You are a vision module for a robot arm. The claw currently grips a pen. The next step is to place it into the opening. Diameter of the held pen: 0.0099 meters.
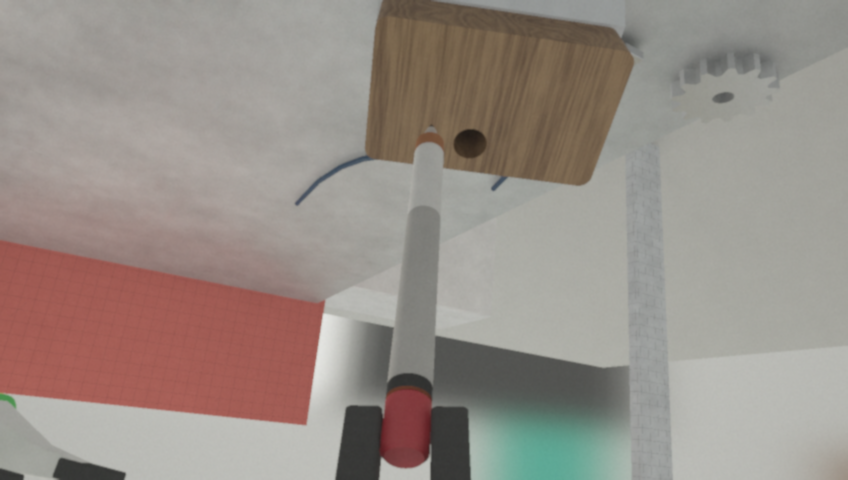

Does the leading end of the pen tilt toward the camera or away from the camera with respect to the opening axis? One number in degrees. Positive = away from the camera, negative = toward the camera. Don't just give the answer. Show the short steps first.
If it were straight, the pen would be seen about 28° from end-on
It's seen about 29° from end-on
Its back end leans 29 - 28 = 1° away from the camera, so its leading end points toward the camera
=> -1
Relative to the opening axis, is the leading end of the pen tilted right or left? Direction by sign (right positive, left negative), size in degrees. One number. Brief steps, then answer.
Leading end at [431, 125]
50 mm back along its center line: [424, 205]
If it were straight, that would be at [429, 204]
The difference has a component of 4.5 px left
At about 3.31 px/mm, that's 4.5 / 3.31 = 1.4 mm
Its back end leans asin(1.4 / 50) = 2° that way, so its leading end points right
=> 2
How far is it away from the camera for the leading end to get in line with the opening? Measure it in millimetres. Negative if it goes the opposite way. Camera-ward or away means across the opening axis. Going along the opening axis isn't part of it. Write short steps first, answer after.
Leading end at [431, 125], opening at [470, 143]
Gap along the axis ≈ 16.6 mm
Pushed straight in, it lands at [432, 105]
Its miss has a component of 40.1 px toward the camera
Scale that way ≈ 2.27 px/mm
Offset = 40.1 / 2.27 = 17.7 mm
=> 17.7
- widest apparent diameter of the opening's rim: 34 px
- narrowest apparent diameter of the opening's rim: 29 px
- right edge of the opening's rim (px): [486, 143]
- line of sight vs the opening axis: 30 degrees
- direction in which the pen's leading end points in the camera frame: [0.05, -0.64, 0.77]
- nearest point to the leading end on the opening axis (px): [471, 165]
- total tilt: 2 degrees
